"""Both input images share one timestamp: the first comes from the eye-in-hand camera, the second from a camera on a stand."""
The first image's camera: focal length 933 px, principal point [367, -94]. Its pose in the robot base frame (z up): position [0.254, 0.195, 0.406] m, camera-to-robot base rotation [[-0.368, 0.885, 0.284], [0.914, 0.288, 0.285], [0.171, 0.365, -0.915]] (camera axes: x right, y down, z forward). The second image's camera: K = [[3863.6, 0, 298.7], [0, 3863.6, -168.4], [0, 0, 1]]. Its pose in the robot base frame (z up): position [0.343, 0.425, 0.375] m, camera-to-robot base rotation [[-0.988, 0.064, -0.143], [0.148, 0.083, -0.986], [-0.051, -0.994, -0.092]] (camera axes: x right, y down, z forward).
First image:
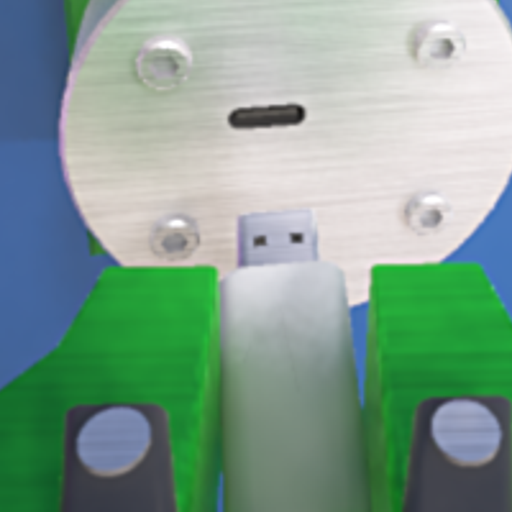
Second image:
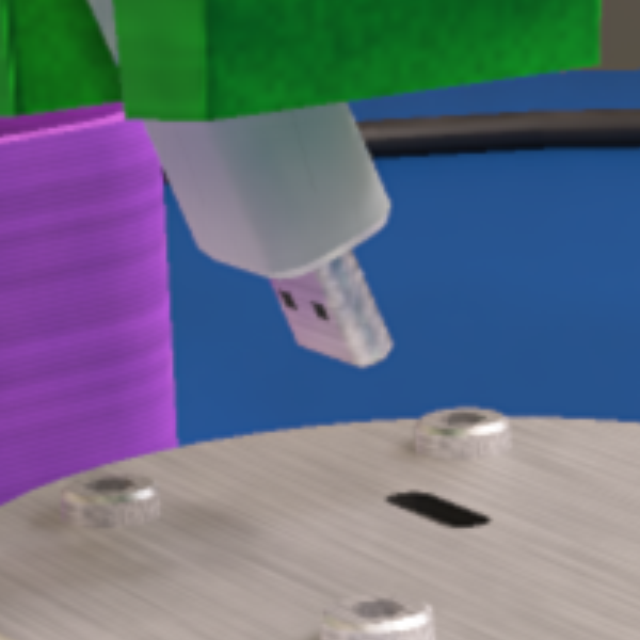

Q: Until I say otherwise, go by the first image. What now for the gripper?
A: Swing the grasped USB plug's rear end 2 degrees to the right and 22 degrees toward the viewer, pivoting on its leading end. Move the grasped USB plug 0.5 cm toward the viewer. Then slide it straight in.
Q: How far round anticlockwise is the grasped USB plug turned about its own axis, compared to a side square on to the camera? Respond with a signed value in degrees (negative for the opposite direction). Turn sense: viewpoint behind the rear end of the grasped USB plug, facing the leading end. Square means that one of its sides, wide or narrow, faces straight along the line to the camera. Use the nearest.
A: -4
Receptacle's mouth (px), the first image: [267, 116]
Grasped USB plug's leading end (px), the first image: [275, 214]
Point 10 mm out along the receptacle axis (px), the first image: [274, 173]
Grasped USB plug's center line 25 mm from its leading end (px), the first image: [296, 491]
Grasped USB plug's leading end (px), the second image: [346, 346]
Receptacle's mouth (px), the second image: [437, 509]
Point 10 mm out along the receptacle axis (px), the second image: [428, 330]
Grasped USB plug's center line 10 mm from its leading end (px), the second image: [275, 185]
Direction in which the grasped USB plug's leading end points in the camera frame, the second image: [0.38, 0.89, 0.26]
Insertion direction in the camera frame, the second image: [0.05, 0.99, 0.09]
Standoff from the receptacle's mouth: 1.0 cm
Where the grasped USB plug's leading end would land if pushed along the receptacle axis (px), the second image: [355, 526]
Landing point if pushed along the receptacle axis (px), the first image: [268, 156]
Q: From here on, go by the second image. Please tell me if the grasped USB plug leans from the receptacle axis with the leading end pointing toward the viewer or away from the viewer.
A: Away
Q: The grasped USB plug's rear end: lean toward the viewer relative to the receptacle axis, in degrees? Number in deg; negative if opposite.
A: +11
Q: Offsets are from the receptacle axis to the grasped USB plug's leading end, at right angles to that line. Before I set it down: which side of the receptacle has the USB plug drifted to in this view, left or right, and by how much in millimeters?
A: Left, 5 millimeters
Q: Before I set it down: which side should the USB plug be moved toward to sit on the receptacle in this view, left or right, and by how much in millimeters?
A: Right, 5 millimeters
